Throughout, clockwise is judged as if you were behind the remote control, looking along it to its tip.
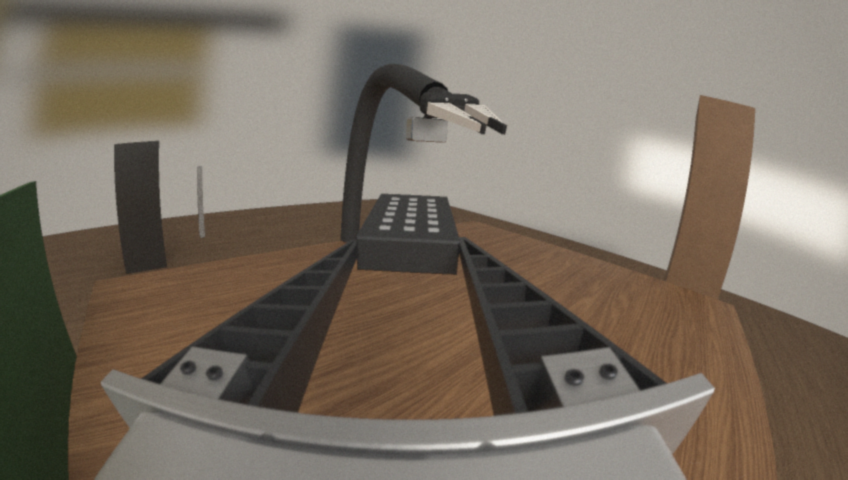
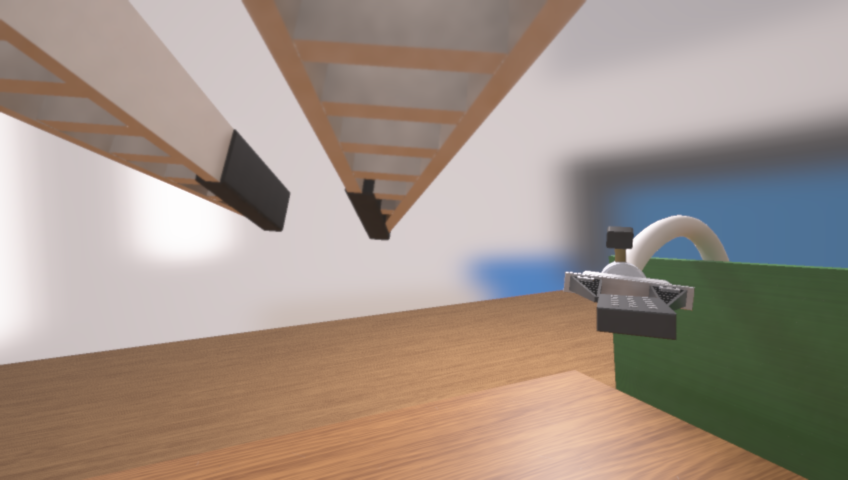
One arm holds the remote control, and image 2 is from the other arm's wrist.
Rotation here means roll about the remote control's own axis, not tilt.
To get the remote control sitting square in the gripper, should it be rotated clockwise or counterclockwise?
Counterclockwise
